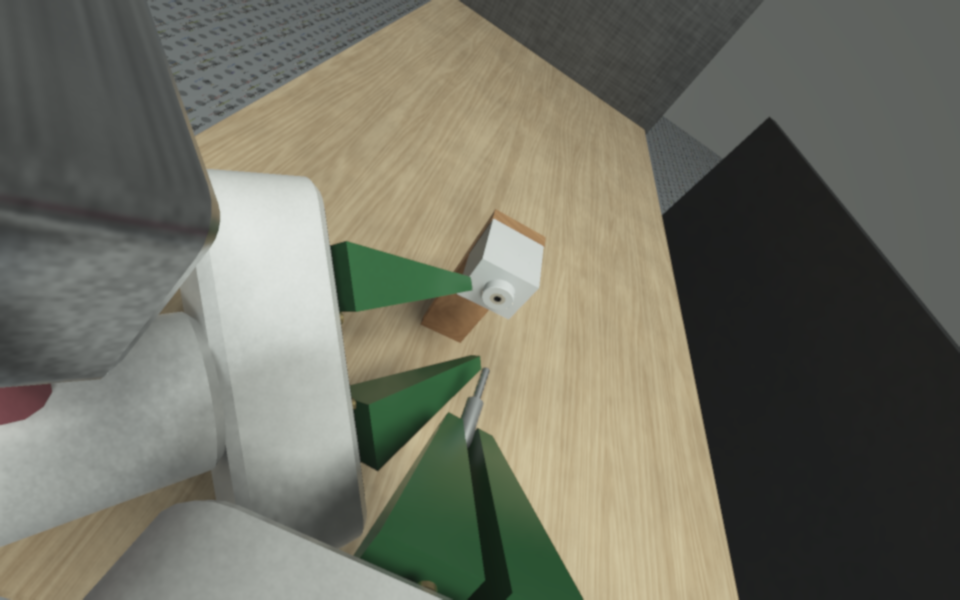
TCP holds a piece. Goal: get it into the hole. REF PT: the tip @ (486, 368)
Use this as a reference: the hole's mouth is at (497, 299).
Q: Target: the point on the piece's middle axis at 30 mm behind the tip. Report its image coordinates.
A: (467, 425)
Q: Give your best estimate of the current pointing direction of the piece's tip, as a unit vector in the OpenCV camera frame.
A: [0.29, -0.70, 0.65]
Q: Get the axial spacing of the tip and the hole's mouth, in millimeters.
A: 47 mm
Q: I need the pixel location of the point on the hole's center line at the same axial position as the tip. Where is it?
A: (483, 367)
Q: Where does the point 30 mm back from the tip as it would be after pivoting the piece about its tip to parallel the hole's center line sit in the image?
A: (474, 426)
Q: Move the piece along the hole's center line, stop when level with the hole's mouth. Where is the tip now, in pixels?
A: (500, 300)
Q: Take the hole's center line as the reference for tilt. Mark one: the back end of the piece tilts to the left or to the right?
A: left
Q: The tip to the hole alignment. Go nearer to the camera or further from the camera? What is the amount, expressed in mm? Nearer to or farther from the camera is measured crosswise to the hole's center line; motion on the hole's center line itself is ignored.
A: Nearer, 1 mm
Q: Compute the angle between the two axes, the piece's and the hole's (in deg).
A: 7°
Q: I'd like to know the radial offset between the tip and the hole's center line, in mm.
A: 2 mm
